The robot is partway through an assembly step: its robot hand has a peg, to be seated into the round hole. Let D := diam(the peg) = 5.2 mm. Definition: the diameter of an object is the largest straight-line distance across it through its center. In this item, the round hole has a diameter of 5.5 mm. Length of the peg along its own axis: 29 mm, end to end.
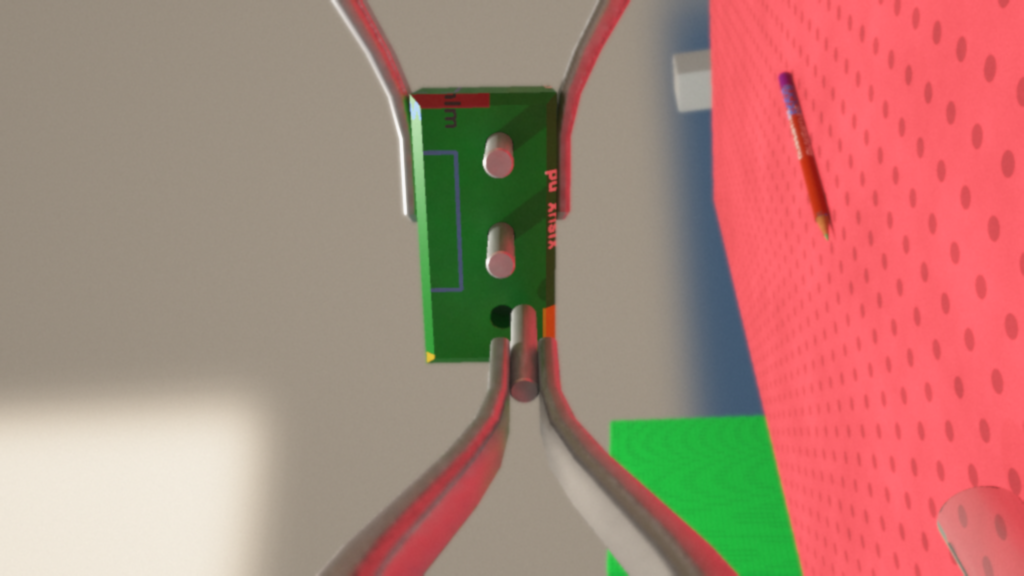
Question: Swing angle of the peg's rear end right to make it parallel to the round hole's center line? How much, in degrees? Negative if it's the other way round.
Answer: 1
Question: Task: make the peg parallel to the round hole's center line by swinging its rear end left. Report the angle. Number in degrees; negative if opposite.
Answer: -1
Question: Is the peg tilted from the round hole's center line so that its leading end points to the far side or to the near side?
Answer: Near side
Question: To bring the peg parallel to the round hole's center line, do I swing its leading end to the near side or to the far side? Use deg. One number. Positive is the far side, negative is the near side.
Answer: 6
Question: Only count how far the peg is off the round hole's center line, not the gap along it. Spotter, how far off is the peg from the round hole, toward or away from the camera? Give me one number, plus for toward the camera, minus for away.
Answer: +2 mm
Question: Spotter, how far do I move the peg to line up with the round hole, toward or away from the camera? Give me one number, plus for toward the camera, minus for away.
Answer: -2 mm
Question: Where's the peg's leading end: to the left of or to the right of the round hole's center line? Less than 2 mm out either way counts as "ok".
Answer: Right
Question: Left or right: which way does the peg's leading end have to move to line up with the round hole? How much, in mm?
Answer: Left, 4 mm
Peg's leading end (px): (523, 314)
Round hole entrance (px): (502, 317)
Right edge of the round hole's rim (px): (515, 316)
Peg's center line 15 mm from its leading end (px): (524, 351)
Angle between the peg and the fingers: 0°
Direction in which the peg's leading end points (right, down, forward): [0.01, -0.43, 0.90]
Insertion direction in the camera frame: [-0.01, -0.33, 0.94]
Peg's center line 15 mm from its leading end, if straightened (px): (525, 343)
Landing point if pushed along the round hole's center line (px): (523, 307)
